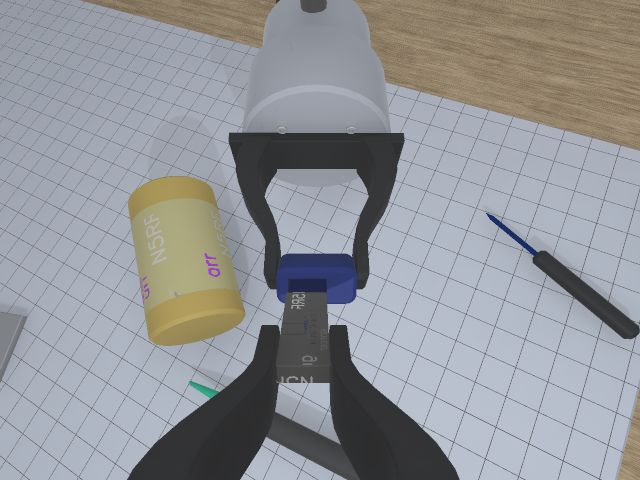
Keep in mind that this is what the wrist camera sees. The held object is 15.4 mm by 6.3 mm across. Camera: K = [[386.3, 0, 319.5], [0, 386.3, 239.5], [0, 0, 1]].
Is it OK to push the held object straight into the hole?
Yes. It's lined up and straight, so guide it straight in.
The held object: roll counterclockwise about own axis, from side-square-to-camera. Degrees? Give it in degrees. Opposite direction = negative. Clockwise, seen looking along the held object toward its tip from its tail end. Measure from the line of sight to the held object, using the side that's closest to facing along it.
3
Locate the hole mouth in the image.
(307, 286)
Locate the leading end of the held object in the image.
(306, 299)
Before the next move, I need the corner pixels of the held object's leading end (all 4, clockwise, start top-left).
(286, 292), (326, 292), (326, 306), (287, 306)
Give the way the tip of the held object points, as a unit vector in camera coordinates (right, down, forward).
[-0.01, -0.35, 0.94]
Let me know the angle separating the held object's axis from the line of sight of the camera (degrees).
29°
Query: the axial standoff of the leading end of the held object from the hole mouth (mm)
11.5 mm
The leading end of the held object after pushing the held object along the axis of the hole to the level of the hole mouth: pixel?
(307, 285)
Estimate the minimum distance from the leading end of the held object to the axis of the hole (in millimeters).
0.2 mm
